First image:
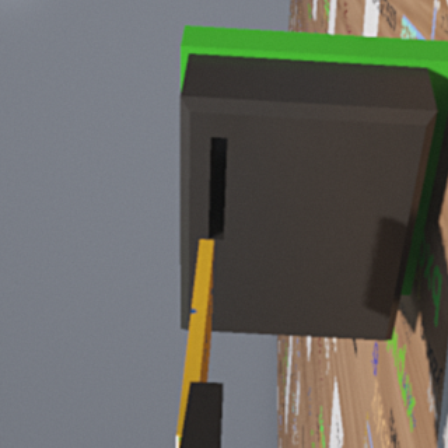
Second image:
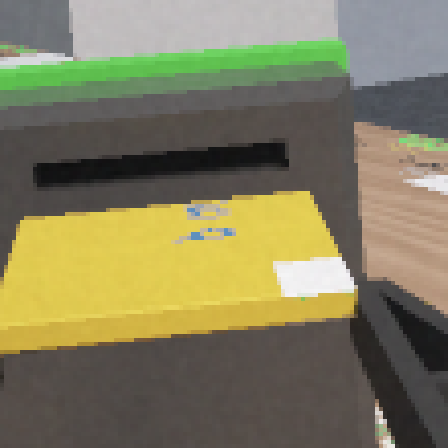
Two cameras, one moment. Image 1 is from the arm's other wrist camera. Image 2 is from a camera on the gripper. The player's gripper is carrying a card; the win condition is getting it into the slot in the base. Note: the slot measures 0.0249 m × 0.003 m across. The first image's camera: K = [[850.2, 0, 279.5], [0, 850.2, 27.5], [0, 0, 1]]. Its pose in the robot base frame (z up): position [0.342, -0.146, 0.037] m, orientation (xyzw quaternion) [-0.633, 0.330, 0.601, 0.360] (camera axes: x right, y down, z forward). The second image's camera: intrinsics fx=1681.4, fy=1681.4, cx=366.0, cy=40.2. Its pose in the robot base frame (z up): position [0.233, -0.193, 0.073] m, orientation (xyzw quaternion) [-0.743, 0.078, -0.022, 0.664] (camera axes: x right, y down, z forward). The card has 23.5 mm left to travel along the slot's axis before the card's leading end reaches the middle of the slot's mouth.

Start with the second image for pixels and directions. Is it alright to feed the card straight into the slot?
Yes. It's lined up and straight, so guide it straight in.
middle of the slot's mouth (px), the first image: (217, 190)
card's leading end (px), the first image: (205, 292)
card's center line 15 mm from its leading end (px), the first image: (197, 375)
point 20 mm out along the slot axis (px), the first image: (207, 274)
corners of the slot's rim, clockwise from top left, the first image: (210, 136), (227, 137), (223, 239), (208, 239)
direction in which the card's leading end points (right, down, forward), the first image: [0.01, -0.53, 0.85]
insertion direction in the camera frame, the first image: [0.02, -0.52, 0.85]
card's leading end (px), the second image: (167, 216)
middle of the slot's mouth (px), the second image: (161, 166)
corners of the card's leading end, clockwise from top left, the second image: (21, 218), (307, 190), (309, 214), (24, 243)
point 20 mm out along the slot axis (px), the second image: (167, 208)
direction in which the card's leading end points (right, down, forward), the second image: [-0.14, -0.11, 0.98]
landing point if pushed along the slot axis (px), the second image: (160, 166)
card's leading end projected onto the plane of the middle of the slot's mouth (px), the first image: (217, 191)
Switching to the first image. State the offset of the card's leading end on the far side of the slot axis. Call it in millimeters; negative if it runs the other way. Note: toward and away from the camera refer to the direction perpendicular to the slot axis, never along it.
0.1
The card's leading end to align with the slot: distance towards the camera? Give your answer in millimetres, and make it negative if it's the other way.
0.1
